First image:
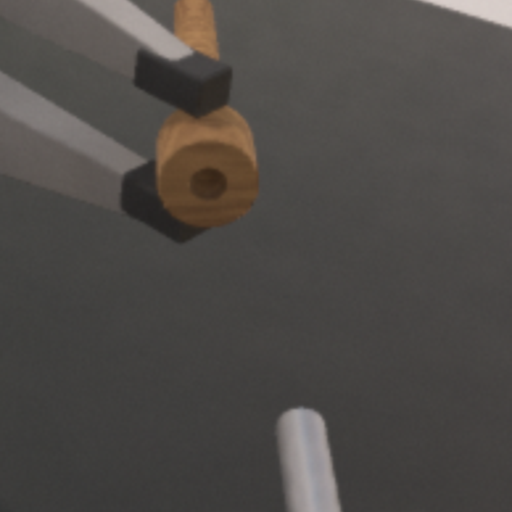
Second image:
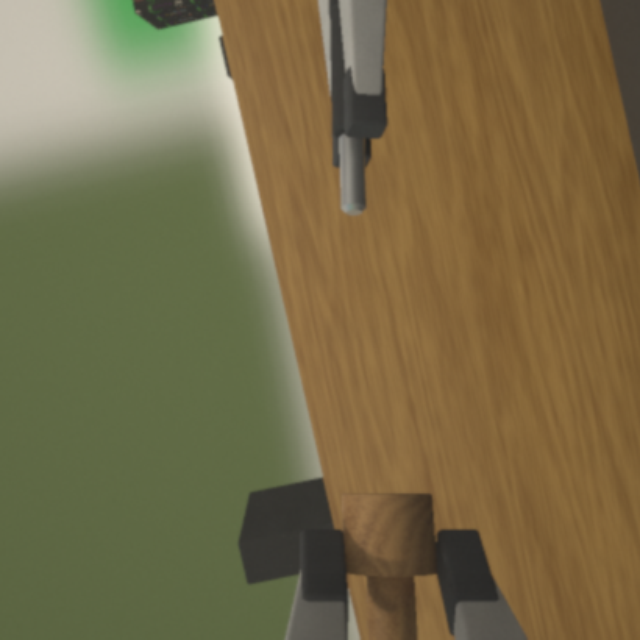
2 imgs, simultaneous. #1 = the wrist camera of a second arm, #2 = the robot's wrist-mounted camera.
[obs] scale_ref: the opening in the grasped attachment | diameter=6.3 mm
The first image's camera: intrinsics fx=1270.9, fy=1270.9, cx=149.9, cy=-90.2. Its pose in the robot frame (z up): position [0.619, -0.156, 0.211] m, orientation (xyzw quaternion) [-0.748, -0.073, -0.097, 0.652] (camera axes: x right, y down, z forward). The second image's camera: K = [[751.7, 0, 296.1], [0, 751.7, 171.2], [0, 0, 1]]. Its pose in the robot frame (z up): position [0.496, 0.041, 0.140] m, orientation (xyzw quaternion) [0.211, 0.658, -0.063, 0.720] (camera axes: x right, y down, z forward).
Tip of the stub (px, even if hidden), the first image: (299,421)
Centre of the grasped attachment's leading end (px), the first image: (208,184)
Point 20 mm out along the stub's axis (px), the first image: (282,317)
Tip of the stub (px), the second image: (354,212)
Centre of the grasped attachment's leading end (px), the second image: (386,493)
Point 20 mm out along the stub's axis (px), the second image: (356,299)
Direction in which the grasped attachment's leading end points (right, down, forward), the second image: [0.00, -0.92, 0.40]
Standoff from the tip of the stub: 59 mm
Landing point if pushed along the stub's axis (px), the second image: (374,200)
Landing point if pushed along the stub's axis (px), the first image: (230,442)

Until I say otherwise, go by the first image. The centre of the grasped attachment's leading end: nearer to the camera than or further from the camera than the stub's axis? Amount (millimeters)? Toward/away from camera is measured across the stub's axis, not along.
Further, 2 mm

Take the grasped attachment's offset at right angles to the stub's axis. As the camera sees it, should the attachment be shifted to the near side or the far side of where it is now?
the near side

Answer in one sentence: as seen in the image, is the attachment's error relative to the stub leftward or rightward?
Its error is leftward.

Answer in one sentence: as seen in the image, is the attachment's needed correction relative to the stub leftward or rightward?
Its needed correction is rightward.

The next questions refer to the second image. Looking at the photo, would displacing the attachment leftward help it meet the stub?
Yes
